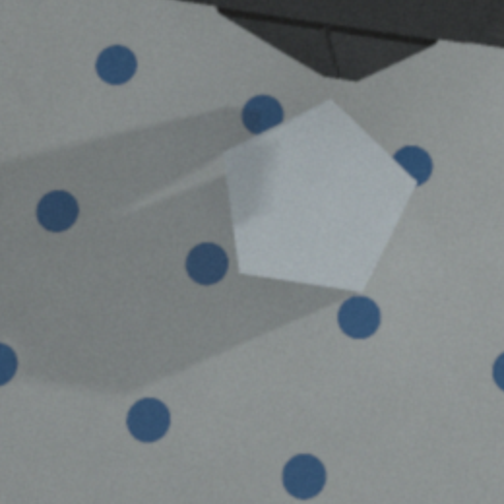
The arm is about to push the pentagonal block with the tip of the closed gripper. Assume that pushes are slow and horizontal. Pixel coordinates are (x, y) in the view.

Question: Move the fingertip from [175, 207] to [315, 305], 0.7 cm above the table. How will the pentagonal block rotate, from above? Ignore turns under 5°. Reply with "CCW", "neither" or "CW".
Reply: CCW
